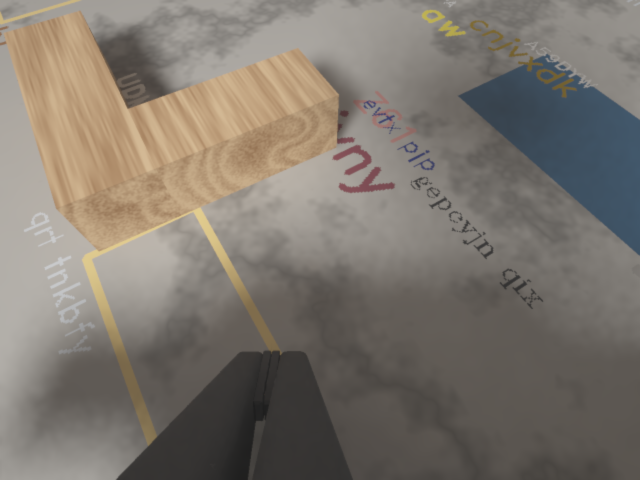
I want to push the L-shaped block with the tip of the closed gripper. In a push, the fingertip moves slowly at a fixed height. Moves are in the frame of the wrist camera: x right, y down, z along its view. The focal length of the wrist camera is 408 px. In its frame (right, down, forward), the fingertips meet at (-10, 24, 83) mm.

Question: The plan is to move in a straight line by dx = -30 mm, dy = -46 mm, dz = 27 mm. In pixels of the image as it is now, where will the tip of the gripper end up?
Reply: (173, 159)

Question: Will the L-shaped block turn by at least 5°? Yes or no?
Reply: No

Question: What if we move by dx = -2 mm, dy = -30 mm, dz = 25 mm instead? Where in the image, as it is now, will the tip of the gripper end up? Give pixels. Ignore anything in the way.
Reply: (274, 218)

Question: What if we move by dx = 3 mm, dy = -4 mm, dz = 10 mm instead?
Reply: (288, 327)

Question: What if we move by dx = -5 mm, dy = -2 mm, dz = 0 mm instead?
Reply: (246, 348)

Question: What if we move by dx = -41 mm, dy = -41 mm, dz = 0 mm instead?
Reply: (72, 157)
